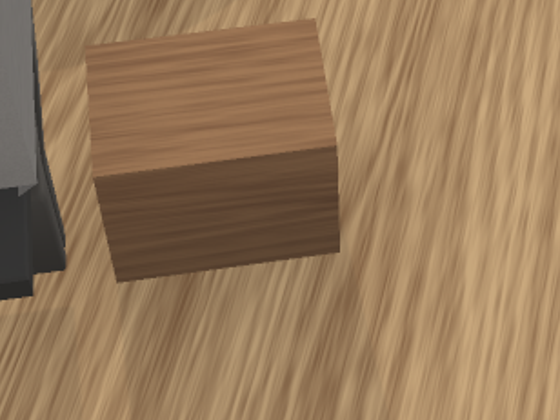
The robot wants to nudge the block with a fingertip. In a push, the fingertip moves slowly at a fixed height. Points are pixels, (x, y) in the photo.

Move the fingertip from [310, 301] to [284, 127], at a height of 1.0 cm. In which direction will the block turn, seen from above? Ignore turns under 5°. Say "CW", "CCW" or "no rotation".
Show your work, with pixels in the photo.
In the photo, it goes mostly up.
The center of mass is at [215, 151]. Projected to the push's height, it's at [218, 177].
The push's line passes right of the center of mass.
Pushing up, right of the center of mass, turns it counterclockwise.
Answer: CCW
